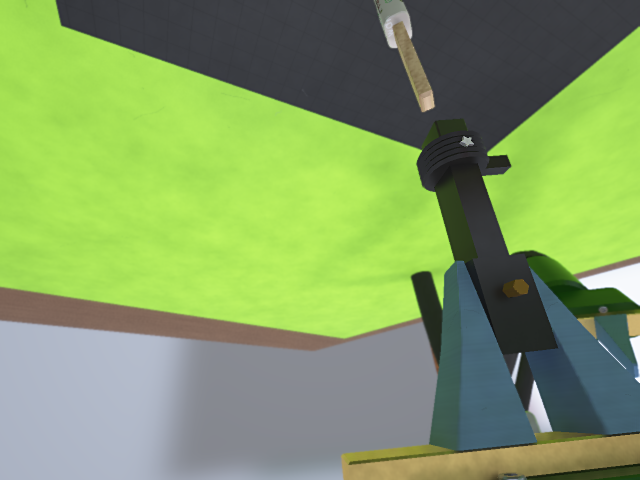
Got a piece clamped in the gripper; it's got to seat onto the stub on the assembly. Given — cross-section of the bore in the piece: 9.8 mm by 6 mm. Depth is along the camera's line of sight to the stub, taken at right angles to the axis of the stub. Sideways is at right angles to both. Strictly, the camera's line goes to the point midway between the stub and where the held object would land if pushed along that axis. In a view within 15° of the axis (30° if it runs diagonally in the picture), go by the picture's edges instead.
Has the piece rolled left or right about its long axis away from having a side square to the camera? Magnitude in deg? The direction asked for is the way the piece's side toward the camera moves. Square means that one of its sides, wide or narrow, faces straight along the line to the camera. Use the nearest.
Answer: Right, 31°
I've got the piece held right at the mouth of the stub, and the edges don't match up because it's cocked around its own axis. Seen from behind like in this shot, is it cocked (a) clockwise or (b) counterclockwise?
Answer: a
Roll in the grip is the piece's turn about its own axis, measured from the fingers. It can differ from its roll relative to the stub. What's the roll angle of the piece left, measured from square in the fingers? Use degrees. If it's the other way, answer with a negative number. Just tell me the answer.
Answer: 1
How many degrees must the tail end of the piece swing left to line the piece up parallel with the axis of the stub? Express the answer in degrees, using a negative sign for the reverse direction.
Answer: -4
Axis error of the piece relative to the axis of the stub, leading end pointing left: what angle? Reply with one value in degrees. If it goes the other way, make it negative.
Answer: -4
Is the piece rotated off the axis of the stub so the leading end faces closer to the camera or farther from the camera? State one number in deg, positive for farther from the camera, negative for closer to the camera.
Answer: -8
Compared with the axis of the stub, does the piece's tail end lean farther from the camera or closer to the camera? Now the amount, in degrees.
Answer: Farther, 8°
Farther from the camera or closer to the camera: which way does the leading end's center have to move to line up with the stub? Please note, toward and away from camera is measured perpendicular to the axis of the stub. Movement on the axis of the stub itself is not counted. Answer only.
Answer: Farther
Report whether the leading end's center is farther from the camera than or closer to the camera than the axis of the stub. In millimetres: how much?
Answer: Closer, 4.5 mm
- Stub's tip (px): x=427, y=103
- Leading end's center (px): x=441, y=133
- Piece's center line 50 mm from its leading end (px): x=481, y=263
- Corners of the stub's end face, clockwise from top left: x=421, y=97, x=431, y=94, x=433, y=108, x=424, y=112
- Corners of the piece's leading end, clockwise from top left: x=434, y=119, x=464, y=117, x=447, y=145, x=420, y=147
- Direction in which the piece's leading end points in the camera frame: [-0.11, -0.93, 0.36]
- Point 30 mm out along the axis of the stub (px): x=448, y=156
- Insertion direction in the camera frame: [-0.08, -0.86, 0.50]
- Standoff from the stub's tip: 22.4 mm
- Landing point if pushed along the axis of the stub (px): x=425, y=94
